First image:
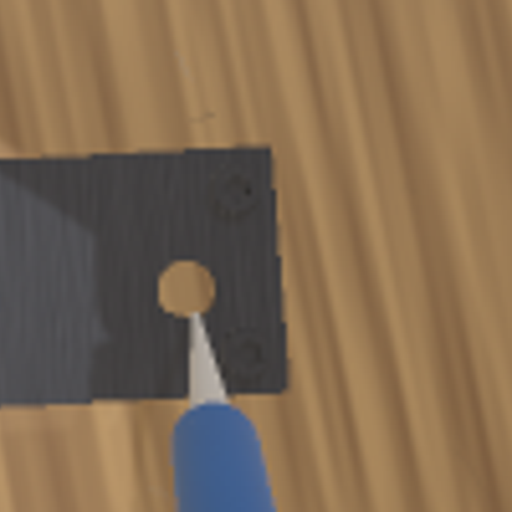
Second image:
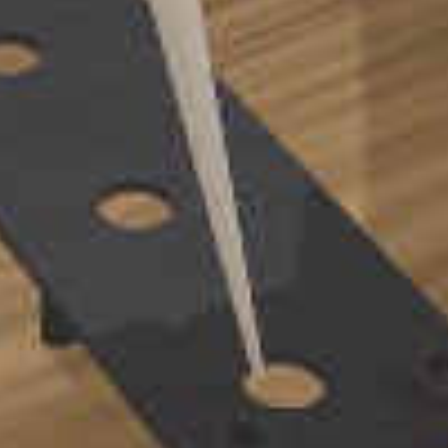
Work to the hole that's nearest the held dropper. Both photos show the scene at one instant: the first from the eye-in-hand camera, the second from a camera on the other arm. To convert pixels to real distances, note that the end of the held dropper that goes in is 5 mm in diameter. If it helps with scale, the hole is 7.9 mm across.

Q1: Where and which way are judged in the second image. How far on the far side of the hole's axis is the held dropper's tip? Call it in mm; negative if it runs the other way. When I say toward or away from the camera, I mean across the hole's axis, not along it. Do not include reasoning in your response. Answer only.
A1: -1.9
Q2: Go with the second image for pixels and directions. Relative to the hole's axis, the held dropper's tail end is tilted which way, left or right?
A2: left
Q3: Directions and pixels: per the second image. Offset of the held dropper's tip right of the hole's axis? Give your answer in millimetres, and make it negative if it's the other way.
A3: -2.4
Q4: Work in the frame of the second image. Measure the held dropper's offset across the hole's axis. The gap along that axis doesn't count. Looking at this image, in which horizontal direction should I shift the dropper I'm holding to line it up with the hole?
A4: To the right.
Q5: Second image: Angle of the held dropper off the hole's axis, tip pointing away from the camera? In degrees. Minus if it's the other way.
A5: -5
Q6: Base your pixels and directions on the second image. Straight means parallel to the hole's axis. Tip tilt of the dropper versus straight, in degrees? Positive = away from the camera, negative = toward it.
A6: -5°
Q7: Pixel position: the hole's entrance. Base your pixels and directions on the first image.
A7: [187, 290]
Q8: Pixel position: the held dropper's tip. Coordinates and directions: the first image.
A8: [195, 315]
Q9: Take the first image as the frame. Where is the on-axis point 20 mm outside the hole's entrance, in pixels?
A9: [227, 298]
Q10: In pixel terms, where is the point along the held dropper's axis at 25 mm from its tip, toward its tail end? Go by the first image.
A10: [203, 365]
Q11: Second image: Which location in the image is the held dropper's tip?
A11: [258, 374]
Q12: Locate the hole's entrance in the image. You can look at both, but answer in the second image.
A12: [284, 379]
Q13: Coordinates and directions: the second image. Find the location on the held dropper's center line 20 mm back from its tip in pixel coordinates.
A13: [218, 195]
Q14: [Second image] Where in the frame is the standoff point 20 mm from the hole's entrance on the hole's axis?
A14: [302, 213]
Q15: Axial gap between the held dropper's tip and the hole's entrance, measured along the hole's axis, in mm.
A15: 2.1 mm
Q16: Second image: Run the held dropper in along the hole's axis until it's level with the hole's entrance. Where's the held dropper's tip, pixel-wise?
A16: [256, 390]
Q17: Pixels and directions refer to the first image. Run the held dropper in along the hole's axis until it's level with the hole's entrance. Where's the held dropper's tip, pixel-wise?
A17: [191, 314]
